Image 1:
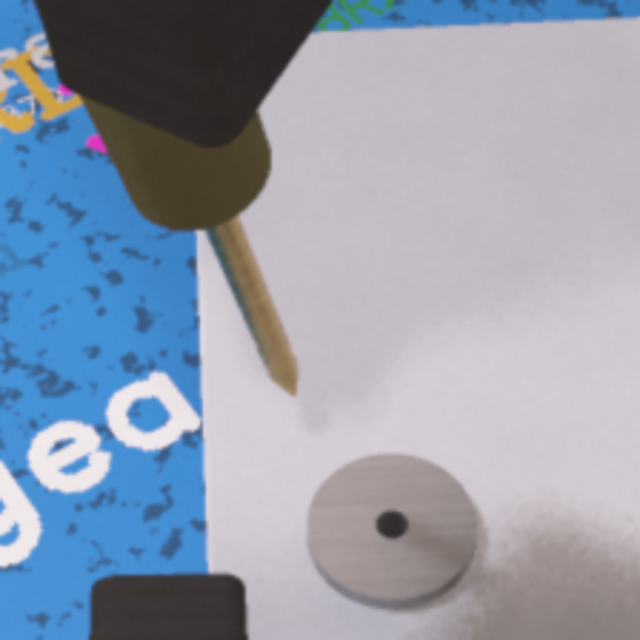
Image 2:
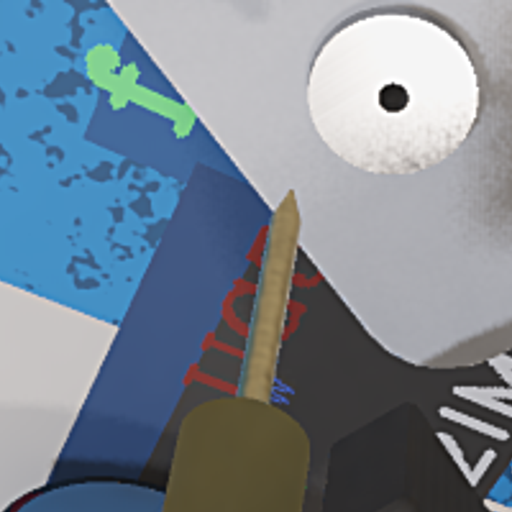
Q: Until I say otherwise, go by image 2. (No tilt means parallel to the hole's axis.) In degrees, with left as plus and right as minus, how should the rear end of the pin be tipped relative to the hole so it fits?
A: -7.1°

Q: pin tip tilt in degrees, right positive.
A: 7.1

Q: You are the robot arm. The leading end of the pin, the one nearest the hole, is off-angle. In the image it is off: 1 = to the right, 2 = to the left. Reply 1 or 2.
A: 1

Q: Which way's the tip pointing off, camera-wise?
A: Toward the camera.

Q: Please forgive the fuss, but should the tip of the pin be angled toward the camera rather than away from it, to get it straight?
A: No

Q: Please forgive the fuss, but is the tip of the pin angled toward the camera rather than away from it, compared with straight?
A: Yes

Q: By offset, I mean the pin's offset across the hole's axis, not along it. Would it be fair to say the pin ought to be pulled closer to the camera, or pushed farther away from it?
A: pulled

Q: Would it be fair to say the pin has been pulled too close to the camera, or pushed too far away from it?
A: pushed

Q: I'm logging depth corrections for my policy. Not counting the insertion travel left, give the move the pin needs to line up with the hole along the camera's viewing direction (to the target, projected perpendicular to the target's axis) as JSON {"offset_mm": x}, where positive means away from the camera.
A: {"offset_mm": -1}

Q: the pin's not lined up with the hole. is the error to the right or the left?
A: to the left
